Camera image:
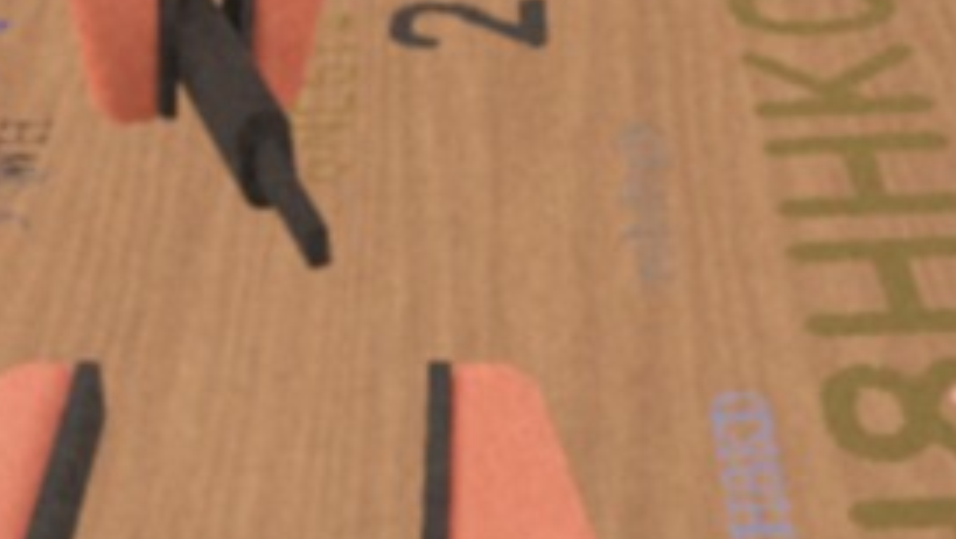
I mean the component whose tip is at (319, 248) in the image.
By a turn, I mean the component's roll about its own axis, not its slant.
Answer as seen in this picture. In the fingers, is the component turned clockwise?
No
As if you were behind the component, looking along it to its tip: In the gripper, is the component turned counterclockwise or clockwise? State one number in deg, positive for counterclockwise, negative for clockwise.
-14
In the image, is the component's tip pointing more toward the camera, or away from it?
Toward
